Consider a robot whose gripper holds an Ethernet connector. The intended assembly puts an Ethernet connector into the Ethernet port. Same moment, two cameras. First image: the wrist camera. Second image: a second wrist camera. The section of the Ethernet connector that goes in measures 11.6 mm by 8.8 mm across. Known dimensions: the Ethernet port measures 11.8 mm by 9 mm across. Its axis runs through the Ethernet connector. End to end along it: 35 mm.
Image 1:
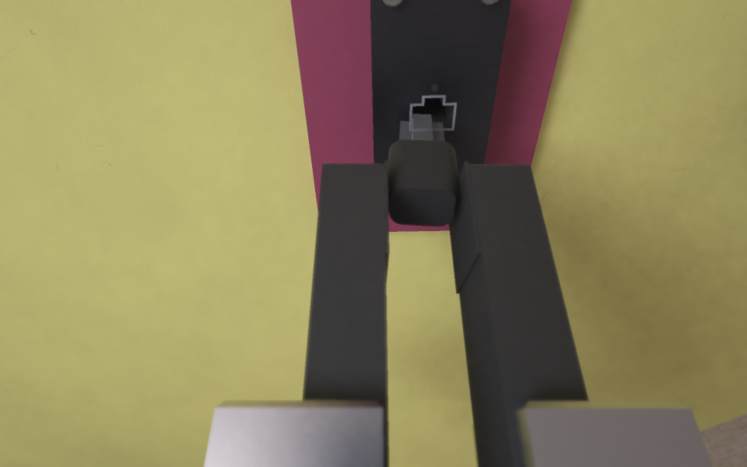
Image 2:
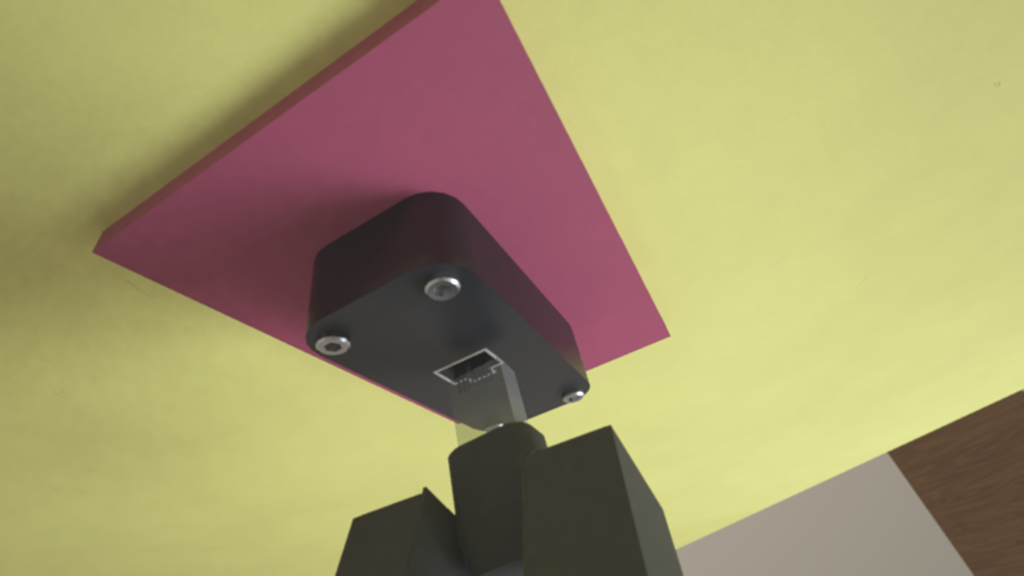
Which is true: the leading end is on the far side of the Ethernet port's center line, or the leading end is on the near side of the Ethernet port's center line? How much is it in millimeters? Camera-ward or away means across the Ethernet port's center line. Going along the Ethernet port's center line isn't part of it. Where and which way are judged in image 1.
Far side, 1 mm

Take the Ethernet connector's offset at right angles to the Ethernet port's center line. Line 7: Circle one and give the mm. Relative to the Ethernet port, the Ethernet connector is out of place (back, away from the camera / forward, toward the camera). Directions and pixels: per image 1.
Back, away from the camera, 1 mm

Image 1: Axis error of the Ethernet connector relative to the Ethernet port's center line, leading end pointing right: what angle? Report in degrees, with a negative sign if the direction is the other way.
6

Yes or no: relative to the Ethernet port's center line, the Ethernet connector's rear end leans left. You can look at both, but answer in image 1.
Yes

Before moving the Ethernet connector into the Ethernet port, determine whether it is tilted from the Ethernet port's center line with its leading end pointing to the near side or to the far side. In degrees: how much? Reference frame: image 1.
Near side, 2°

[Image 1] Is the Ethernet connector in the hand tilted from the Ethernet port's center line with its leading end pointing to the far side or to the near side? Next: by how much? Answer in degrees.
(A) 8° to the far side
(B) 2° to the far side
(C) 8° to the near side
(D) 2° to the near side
D

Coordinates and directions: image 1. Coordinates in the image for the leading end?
(420, 132)

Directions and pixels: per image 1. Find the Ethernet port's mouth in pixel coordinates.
(432, 117)

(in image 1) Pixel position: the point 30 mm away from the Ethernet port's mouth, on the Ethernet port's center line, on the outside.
(448, 167)

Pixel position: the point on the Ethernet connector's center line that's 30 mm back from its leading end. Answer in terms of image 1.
(421, 195)

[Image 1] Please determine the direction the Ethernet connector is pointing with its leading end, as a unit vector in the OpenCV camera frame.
[0.08, -0.66, 0.74]

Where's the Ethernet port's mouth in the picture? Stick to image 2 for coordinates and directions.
(469, 367)

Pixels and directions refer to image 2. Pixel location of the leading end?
(481, 375)

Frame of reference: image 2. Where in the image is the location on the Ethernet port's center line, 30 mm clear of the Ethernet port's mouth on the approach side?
(491, 519)

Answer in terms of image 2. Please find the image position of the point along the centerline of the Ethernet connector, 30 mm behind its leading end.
(515, 535)

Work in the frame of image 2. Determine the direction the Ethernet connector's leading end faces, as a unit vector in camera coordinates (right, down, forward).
[-0.22, -0.69, 0.69]

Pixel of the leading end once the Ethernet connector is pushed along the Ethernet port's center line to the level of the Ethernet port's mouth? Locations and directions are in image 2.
(478, 356)

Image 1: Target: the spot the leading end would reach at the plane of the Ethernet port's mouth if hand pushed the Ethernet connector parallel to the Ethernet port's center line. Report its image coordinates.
(418, 125)

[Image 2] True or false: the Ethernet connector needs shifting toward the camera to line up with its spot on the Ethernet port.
False

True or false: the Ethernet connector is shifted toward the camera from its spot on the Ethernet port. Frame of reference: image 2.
True
